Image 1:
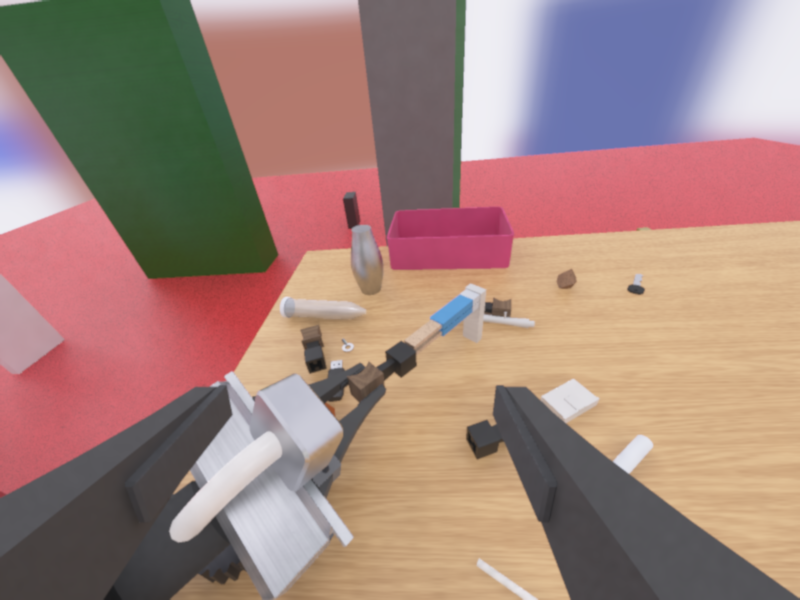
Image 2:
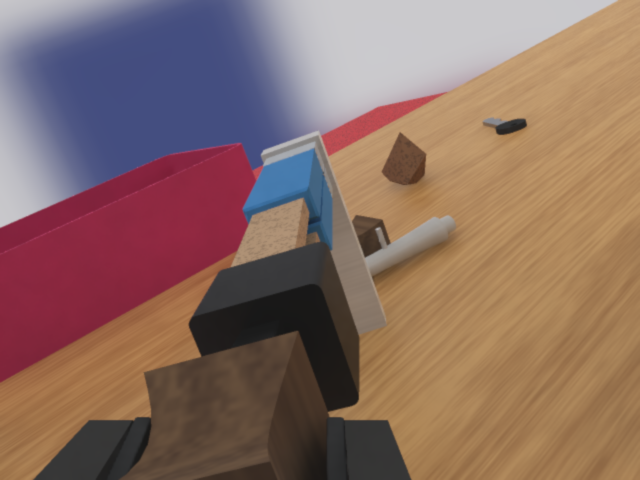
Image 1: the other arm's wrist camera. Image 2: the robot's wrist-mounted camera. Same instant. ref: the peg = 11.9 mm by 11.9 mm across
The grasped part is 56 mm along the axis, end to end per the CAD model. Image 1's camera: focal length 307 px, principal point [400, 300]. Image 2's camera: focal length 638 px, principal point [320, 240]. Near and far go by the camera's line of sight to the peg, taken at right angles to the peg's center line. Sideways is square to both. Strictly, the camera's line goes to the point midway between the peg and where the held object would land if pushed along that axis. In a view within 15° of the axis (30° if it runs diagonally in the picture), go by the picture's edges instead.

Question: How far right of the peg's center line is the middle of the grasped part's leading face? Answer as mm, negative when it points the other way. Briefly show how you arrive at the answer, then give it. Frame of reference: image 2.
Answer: Leading end at [289, 307], peg at [273, 294]
Gap along the axis ≈ 3.5 mm
Pushed straight on, it lands at [290, 299]
Its miss has a component of 17.3 px right
Scale that way ≈ 5.98 px/mm
Offset = 17.3 / 5.98 = 2.9 mm
Answer: 2.9

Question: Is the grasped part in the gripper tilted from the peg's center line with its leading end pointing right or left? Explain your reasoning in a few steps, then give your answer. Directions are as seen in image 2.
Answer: Leading end at [289, 307]
30 mm back along its center line: [261, 412]
If it were straight, that would be at [272, 413]
The difference has a component of 11.7 px left
At about 8.5 px/mm, that's 11.7 / 8.5 = 1.4 mm
Its rear end leans asin(1.4 / 30) = 3° that way, so its leading end points right
Answer: right

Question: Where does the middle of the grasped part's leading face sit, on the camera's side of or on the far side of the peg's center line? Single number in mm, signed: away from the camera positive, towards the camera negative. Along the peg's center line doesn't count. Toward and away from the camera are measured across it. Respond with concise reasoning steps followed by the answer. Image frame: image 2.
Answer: Image 2: leading end at [289, 307], peg at [273, 294]
Image 1: leading end at [408, 353], peg at [409, 348]
Let g be the gap along the axis, d the offset away from image 2's camera, and s the offset to the right in image 2
s ≈ 2.9 mm
In image 2 it looks 1.5 mm out along the axis: 0.4 g + 0.91 d - 0.03 s = 1.5
In image 1 it looks 3.0 mm out along the axis: 0.87 g + 0.48 d - 0.05 s = 3.0
Solving: g = 3.5 mm, d = 0.2 mm
Answer: 0.2

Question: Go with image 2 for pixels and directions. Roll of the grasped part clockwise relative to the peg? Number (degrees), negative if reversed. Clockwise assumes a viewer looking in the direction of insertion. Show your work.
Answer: Across its leading end, its midline runs from [235, 322] to [344, 292]
Matched to the peg, that would run from [235, 324] to [344, 290]
So it's rolled about 2° clockwise
Answer: 2

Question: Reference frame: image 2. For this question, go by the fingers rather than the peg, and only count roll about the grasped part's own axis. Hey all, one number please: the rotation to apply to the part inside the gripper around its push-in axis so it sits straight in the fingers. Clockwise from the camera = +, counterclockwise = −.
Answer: 18°

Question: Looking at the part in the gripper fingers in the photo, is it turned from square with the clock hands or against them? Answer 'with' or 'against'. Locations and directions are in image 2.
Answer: against
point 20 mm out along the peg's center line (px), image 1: [392, 361]
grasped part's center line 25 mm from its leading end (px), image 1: [386, 369]
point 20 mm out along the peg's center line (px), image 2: [261, 352]
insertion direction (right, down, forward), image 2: [0.02, -0.31, 0.95]
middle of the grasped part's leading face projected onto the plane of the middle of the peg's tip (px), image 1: [411, 351]

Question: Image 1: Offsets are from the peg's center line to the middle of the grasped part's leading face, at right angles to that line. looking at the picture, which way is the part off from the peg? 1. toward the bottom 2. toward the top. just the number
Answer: 1

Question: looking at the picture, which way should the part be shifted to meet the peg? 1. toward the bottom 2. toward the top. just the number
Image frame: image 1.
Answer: 2
